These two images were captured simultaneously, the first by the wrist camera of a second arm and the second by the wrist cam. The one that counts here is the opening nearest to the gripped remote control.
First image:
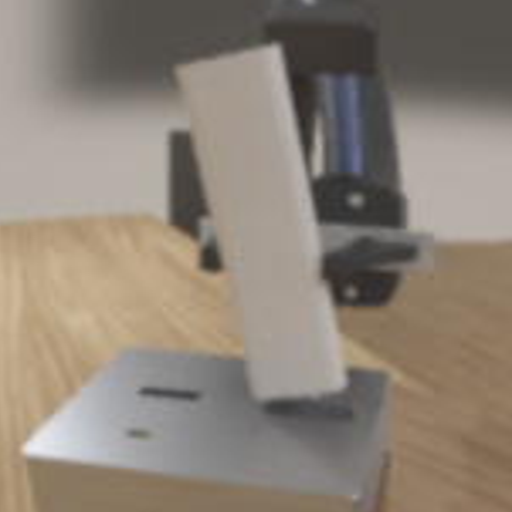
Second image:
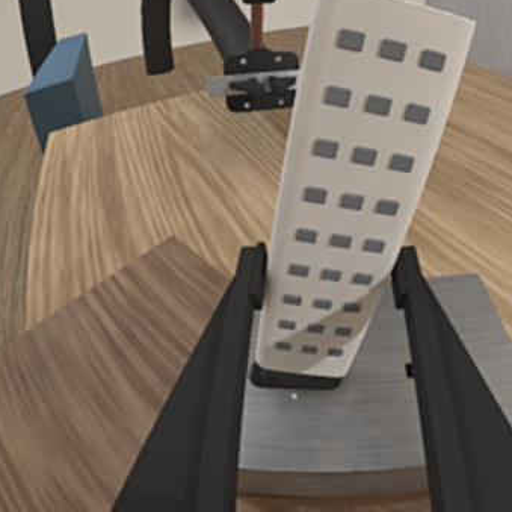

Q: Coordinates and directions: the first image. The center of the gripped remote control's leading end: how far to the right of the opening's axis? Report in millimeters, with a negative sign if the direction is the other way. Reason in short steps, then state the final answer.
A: Tip at (299, 388), opening at (308, 408)
Gap along the axis ≈ 8.7 mm
Pushed straight in, it lands at (299, 408)
Its miss has a component of 8.8 px left
Scale that way ≈ 2.65 px/mm
Offset = 8.8 / 2.65 = 3.3 mm
=> -3.3
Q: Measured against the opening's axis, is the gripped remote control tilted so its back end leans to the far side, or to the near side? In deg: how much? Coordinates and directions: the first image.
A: far side, 2°
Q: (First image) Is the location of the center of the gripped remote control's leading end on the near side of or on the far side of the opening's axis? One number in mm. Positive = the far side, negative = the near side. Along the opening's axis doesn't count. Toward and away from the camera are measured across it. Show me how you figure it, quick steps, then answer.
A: The first image: tip at (299, 388), opening at (308, 408)
The second image: tip at (302, 360), opening at (295, 374)
Let g be the gap along the axis, d the offset away from the first image's camera, and s the offset to the right in the first image
s ≈ -3.3 mm
In the first image it looks 7.5 mm out along the axis: 0.88 g + 0.47 d = 7.5
In the second image it looks 5.0 mm out along the axis: 0.52 g - 0.85 d - 0.02 s = 5.0
Solving: g = 8.8 mm, d = -0.4 mm
=> -0.4
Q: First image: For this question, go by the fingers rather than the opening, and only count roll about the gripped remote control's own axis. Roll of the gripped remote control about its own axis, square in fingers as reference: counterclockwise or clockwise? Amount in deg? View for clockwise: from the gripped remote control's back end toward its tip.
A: counterclockwise, 1°
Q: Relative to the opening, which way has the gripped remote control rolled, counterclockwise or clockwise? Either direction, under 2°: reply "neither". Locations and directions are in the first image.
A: neither
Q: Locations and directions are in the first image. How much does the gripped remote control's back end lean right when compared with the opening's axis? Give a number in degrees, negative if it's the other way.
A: -12
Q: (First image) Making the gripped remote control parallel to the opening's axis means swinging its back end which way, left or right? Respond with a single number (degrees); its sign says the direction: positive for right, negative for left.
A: 12
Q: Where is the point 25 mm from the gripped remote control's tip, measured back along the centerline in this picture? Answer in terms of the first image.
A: (286, 326)
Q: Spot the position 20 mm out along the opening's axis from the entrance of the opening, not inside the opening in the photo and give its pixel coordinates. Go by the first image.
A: (309, 360)
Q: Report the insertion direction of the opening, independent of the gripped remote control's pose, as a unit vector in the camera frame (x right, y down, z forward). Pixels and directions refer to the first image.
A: [-0.01, 0.90, 0.44]
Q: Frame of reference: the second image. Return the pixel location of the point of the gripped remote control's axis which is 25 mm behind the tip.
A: (313, 321)
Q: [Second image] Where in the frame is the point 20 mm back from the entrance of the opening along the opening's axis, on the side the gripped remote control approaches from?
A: (291, 346)
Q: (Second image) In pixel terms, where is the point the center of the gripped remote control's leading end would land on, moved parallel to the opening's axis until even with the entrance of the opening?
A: (303, 372)
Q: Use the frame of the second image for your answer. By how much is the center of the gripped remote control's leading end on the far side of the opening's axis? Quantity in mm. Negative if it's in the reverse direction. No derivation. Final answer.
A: 0.6
